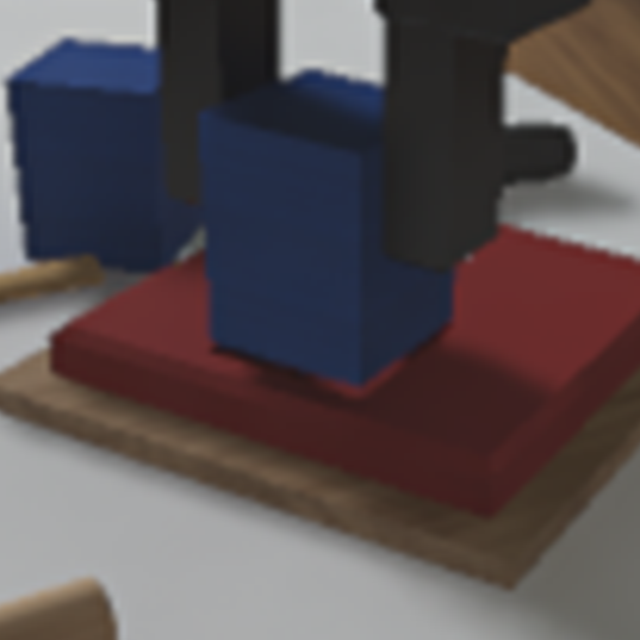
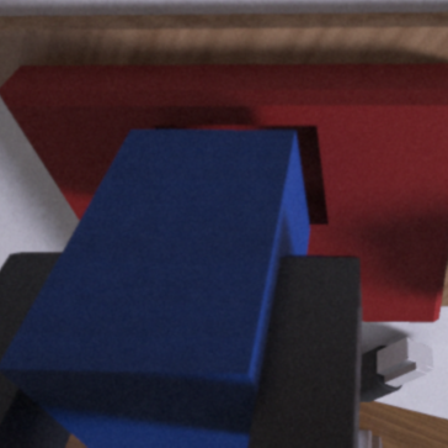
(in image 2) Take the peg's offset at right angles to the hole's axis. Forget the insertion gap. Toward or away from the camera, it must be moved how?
Away from the camera
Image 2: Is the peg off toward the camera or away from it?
toward
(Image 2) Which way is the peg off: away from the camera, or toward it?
toward
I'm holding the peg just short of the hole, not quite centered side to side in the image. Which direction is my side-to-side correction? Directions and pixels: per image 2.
Rightward.
